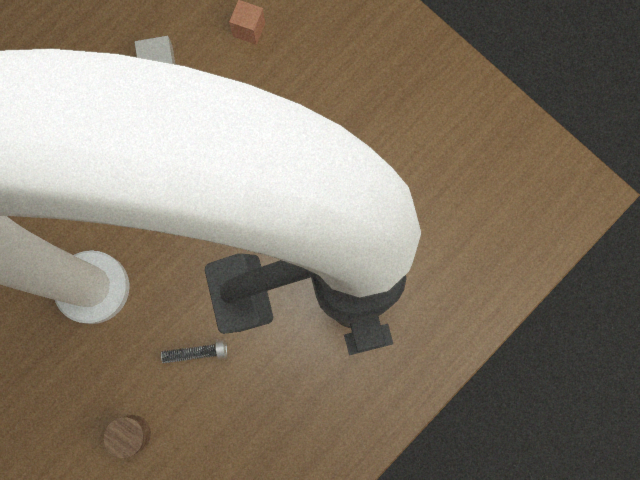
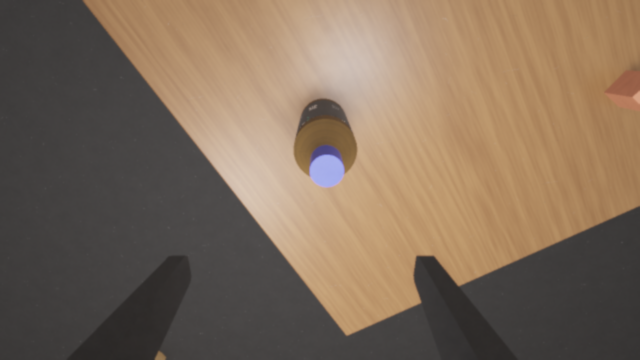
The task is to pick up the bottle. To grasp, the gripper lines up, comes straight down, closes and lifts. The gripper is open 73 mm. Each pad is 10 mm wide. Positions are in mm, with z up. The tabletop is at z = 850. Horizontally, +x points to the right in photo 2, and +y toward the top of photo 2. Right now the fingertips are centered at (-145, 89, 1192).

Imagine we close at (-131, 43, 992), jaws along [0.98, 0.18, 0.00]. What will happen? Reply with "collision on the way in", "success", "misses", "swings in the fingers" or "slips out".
slips out
